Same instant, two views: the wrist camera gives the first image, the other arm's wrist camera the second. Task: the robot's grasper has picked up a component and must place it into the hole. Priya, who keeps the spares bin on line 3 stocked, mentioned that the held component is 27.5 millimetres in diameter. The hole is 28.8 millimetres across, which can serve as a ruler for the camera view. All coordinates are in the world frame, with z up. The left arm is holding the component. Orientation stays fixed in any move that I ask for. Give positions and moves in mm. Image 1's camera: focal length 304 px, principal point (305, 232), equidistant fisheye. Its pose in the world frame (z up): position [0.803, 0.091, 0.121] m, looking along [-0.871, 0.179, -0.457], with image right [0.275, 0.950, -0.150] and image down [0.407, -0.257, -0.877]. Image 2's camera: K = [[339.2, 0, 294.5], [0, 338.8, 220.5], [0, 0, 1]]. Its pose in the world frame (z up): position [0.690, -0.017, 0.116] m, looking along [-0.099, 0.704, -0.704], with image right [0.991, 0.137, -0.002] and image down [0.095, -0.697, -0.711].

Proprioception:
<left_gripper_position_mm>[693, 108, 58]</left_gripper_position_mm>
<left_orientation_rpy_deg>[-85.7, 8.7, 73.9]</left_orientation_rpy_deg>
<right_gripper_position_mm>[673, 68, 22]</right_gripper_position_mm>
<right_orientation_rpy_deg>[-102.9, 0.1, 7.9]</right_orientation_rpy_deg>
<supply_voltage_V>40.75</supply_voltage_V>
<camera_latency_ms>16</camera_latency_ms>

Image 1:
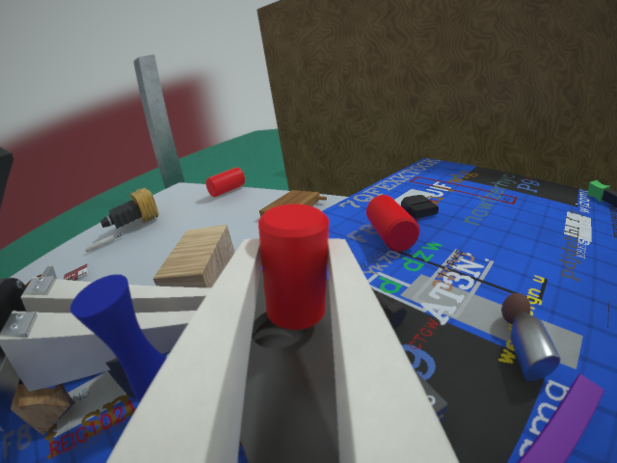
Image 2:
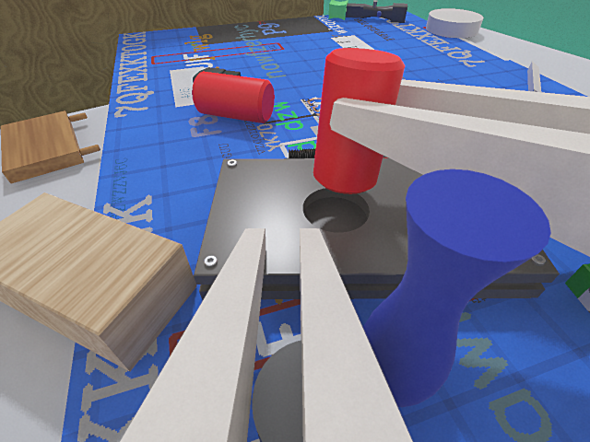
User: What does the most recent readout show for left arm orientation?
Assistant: [-85.7, 8.7, 73.9]
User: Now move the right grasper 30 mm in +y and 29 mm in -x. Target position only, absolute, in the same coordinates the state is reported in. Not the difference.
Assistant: [644, 98, 22]
